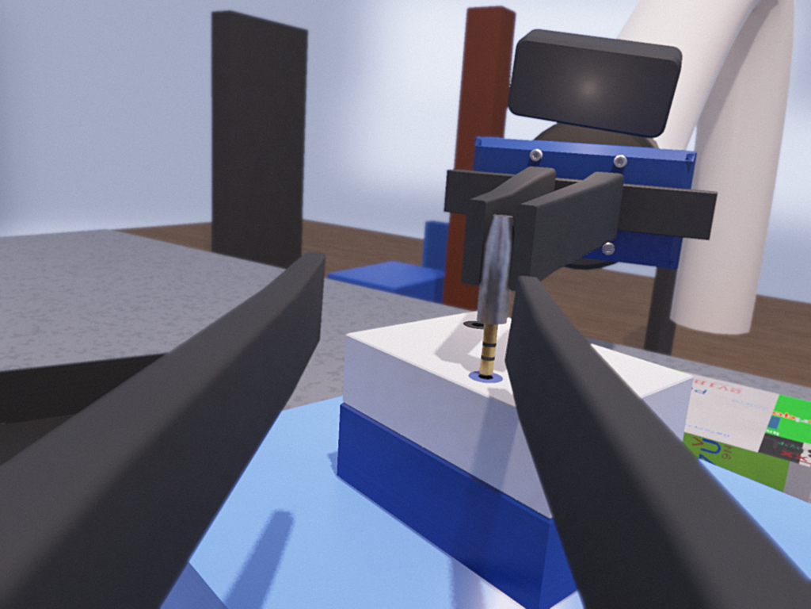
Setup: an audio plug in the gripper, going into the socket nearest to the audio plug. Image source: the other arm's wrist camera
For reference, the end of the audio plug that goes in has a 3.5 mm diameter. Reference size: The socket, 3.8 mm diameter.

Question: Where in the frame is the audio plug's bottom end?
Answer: x=486, y=374
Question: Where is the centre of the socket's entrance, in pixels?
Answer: x=485, y=377
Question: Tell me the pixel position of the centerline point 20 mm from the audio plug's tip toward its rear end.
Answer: x=494, y=297
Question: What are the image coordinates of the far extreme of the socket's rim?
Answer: x=485, y=374
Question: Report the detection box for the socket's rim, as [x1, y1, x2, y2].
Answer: [478, 374, 493, 379]
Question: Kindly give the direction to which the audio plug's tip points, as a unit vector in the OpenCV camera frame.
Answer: [-0.08, 0.97, 0.21]
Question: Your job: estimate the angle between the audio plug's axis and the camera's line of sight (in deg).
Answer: 72
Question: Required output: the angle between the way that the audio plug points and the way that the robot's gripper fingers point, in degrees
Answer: 88
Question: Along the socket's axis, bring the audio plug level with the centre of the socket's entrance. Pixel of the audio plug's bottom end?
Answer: x=485, y=375
